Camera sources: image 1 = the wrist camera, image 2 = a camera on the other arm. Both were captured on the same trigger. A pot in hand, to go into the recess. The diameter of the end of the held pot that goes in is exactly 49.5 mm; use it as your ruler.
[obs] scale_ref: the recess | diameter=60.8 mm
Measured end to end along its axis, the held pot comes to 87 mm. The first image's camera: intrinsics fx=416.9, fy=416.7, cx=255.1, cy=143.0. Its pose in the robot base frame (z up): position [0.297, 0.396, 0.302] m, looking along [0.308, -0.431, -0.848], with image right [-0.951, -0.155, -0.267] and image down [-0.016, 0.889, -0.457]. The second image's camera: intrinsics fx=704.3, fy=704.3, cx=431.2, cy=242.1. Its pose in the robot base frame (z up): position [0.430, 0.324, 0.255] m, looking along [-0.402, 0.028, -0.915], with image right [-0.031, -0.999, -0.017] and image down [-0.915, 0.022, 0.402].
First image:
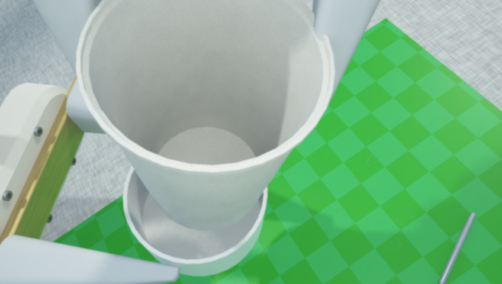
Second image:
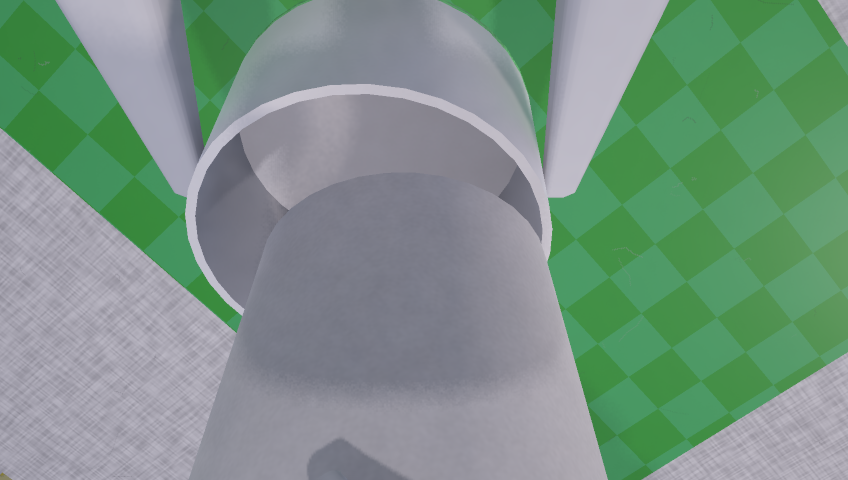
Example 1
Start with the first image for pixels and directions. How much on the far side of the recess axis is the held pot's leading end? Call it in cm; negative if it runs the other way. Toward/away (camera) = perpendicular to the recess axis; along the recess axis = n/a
0.39
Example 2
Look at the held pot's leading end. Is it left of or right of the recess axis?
right
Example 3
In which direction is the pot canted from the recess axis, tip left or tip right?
left
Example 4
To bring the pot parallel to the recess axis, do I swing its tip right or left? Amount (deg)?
right, 4°
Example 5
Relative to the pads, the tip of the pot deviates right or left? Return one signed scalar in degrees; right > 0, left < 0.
-5
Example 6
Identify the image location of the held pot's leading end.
(206, 175)
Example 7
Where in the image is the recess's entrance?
(195, 190)
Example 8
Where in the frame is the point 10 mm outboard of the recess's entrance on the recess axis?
(193, 182)
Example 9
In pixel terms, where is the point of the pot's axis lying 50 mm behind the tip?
(208, 121)
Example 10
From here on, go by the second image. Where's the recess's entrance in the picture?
(370, 245)
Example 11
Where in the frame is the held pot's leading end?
(404, 280)
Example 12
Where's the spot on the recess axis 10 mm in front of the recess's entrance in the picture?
(366, 285)
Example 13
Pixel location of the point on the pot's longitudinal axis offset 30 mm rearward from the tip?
(401, 435)
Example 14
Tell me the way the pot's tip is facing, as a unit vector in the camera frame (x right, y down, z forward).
[-0.01, -0.72, 0.70]
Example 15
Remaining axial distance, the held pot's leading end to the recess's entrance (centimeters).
0.48 cm
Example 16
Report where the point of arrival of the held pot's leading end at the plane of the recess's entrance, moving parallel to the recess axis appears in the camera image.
(405, 261)
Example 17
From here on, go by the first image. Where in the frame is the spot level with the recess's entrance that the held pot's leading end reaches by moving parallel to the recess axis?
(207, 179)
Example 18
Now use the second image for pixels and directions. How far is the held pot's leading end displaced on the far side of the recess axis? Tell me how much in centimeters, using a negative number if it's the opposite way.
0.31
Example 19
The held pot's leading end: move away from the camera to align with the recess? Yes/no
no
